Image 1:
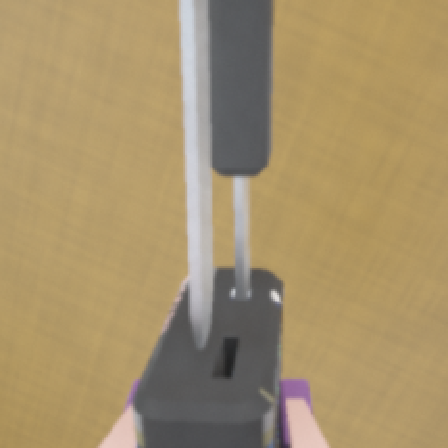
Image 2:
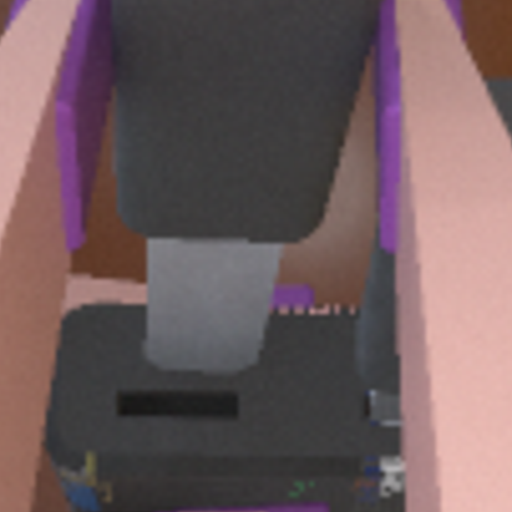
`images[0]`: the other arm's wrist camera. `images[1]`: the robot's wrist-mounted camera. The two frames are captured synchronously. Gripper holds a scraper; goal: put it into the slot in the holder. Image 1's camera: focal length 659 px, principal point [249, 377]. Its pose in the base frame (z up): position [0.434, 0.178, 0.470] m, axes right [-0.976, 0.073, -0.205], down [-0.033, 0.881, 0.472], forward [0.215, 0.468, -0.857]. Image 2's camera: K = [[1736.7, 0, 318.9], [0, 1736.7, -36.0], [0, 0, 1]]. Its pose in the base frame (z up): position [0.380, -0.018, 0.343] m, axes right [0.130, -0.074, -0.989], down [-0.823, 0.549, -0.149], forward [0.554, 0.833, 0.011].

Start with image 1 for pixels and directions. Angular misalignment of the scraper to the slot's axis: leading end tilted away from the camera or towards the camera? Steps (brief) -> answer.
If it were straight, the scraper would be seen about 63° from end-on
It's seen about 66° from end-on
Its back end leans 66 - 63 = 3° away from the camera, so its leading end points towards the camera
=> Towards
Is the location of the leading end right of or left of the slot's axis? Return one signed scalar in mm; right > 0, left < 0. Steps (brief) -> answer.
Leading end at [203, 338], slot at [227, 355]
Gap along the axis ≈ 1.9 mm
Pushed straight in, it lands at [203, 347]
Its miss has a component of 22.8 px left
Scale that way ≈ 4.99 px/mm
Offset = 22.8 / 4.99 = 4.6 mm
=> -4.6
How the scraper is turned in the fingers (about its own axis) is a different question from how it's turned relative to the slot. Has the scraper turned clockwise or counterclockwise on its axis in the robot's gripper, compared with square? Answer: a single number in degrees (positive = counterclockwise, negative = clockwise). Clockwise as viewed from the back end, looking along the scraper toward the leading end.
0
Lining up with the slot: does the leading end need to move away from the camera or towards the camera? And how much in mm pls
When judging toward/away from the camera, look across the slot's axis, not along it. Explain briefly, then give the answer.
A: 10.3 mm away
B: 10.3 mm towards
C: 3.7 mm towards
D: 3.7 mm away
Image 1: leading end at [203, 338], slot at [227, 355]
Image 2: leading end at [199, 367], slot at [178, 404]
Let g be the gap along the axis, d the offset away from image 1's camera, and s the offset to the right in image 1
s ≈ -4.6 mm
In image 1 it looks 3.4 mm out along the axis: 0.88 g + 0.47 d + 0.01 s = 3.4
In image 2 it looks 3.8 mm across the axis (right is positive): 1.0 d - 0.03 s = 3.8
Solving: g = 2.0 mm, d = 3.7 mm
=> C
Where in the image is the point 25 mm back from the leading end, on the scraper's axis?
[200, 215]
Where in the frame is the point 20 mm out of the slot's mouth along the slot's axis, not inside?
[224, 259]
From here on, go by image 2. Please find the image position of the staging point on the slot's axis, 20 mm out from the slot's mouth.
[173, 366]
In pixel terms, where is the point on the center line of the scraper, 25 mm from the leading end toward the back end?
[206, 317]
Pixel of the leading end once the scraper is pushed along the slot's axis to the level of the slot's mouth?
[200, 371]
